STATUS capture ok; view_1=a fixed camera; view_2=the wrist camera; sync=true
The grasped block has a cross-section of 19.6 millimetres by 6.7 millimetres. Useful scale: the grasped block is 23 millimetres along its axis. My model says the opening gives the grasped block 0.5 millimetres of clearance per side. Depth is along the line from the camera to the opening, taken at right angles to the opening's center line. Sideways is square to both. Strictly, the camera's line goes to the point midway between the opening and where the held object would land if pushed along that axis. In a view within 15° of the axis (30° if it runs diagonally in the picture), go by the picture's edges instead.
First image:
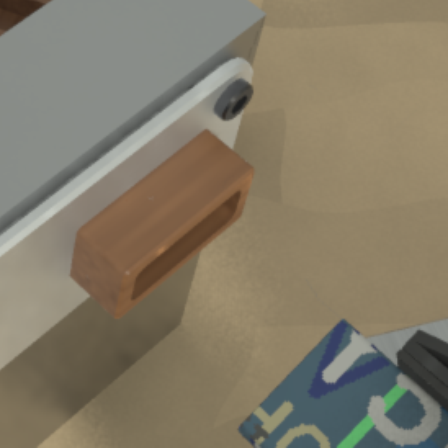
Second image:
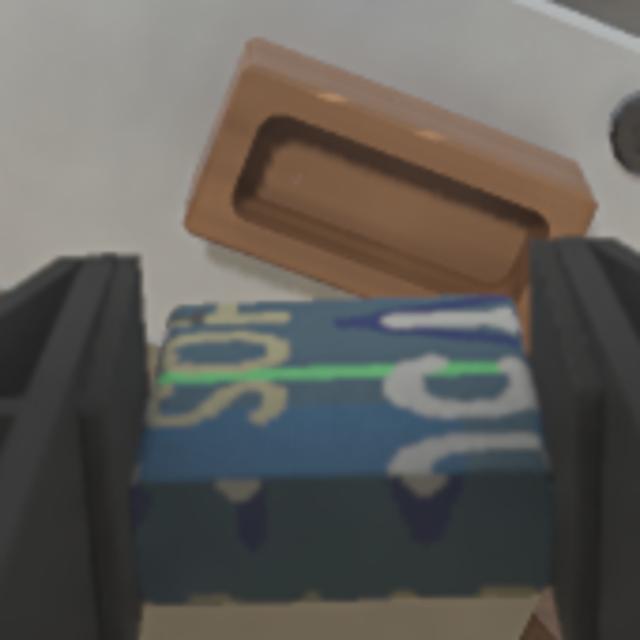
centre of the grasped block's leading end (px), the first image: [292, 376]
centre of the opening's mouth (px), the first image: [186, 244]
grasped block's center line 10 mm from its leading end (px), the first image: [352, 432]
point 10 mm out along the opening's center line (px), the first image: [243, 294]
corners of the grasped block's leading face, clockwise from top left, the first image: [343, 316], [345, 327], [241, 436], [236, 428]
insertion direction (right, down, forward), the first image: [-0.67, -0.59, 0.45]
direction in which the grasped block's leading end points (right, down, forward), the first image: [-0.66, -0.61, 0.44]
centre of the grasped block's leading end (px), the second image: [343, 354]
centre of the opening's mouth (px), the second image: [391, 215]
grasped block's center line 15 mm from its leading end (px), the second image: [343, 465]
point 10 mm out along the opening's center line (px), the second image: [398, 262]
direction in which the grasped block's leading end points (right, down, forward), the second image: [0.01, -0.44, 0.90]
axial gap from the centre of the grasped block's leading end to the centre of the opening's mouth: 0.021 m
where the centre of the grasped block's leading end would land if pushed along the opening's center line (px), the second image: [336, 239]
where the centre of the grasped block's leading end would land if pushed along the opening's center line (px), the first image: [170, 267]
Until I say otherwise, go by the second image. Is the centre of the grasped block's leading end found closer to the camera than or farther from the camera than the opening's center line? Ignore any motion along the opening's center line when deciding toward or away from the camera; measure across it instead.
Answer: farther
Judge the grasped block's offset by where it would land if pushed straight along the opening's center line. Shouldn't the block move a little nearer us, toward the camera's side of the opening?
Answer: Yes
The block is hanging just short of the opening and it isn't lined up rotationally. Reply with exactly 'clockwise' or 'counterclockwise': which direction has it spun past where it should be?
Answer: counterclockwise
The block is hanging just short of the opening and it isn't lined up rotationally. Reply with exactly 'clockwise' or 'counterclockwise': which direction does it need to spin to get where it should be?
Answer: clockwise
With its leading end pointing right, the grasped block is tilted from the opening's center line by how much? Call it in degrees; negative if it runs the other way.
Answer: 1.2
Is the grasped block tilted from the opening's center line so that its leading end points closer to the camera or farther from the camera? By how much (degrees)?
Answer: 0.8 degrees closer
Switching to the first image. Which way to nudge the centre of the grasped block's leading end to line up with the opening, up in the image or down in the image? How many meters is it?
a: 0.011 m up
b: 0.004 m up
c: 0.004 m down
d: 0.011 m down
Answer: b
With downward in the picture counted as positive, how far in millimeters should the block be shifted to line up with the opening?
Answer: -4 mm
